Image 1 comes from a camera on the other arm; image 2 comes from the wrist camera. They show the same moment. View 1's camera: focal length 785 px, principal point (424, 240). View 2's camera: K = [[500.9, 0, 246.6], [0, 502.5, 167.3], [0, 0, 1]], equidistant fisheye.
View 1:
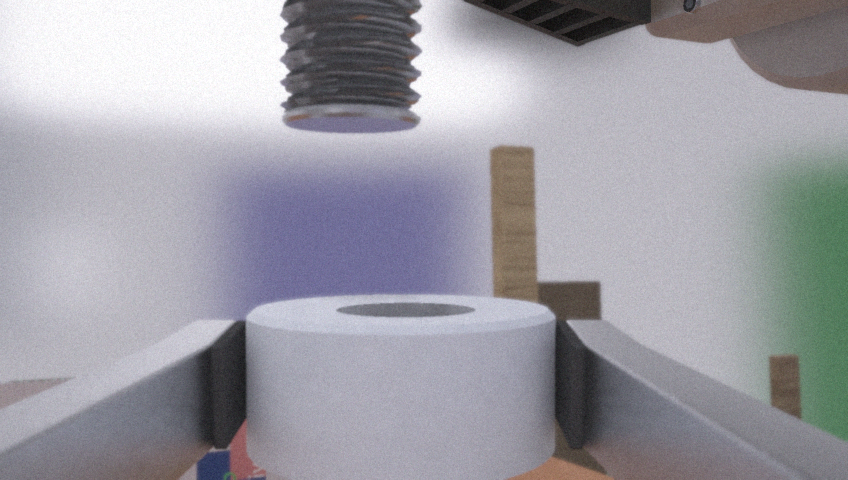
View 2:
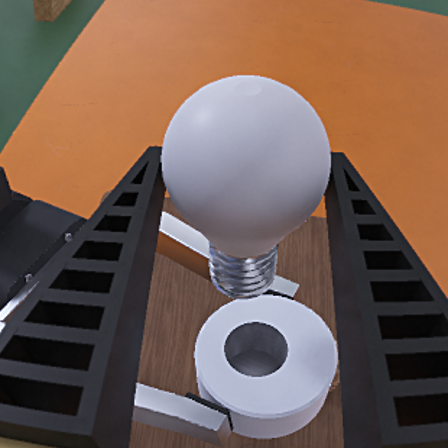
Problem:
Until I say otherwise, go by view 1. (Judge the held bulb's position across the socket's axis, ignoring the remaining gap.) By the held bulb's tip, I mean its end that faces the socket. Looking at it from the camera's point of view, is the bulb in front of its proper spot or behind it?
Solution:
front

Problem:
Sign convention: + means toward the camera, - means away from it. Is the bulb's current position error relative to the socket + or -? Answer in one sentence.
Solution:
The error is +.

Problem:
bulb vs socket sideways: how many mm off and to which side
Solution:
10 mm, left

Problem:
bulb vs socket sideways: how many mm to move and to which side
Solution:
10 mm, right

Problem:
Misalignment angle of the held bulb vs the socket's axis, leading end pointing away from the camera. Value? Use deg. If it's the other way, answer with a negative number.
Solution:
0
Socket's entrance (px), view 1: (405, 309)
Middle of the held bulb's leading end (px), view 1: (351, 126)
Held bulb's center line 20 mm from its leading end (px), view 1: (351, 14)
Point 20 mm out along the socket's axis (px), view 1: (405, 207)
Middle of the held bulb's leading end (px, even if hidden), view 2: (242, 274)
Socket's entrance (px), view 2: (256, 348)
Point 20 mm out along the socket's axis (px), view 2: (258, 324)
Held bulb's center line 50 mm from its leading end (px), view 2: (245, 178)
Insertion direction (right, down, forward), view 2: [-0.03, 0.76, 0.65]
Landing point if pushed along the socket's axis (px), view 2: (240, 321)
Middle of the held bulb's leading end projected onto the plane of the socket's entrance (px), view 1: (351, 316)

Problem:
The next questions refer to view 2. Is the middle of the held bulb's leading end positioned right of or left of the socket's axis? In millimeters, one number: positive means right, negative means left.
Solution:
-7
